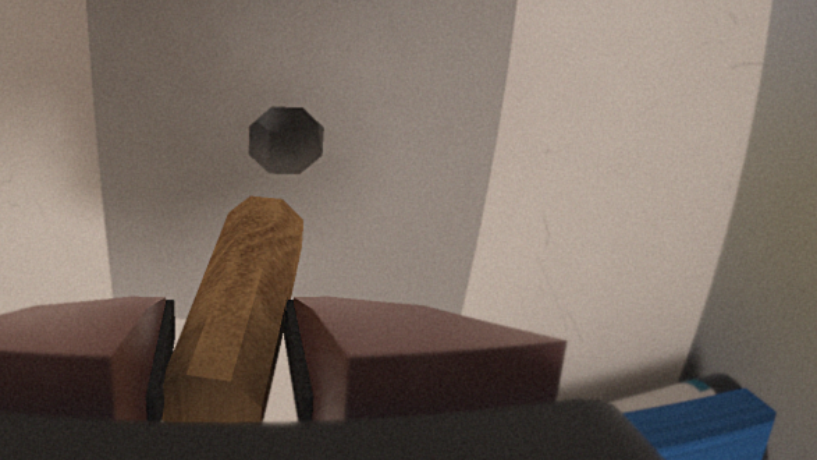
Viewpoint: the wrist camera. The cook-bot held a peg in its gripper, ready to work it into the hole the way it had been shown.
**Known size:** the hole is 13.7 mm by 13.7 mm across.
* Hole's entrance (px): (285, 141)
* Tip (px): (265, 229)
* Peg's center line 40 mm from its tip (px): (209, 413)
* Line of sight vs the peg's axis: 34.3 degrees
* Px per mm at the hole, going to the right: 5.5
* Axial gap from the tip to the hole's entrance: 21.3 mm
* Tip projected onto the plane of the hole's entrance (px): (265, 166)
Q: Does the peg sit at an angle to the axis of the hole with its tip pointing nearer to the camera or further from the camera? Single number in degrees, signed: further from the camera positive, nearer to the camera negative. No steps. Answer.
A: 0.7
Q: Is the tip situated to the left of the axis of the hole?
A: Yes
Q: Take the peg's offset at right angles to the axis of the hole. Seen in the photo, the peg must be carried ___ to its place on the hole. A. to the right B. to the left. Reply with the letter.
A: A
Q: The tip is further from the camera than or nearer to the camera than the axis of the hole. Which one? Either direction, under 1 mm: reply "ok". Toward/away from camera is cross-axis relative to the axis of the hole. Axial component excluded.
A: Further
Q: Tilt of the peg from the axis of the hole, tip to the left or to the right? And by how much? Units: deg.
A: Right, 9.0 degrees
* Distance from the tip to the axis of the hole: 6.4 mm
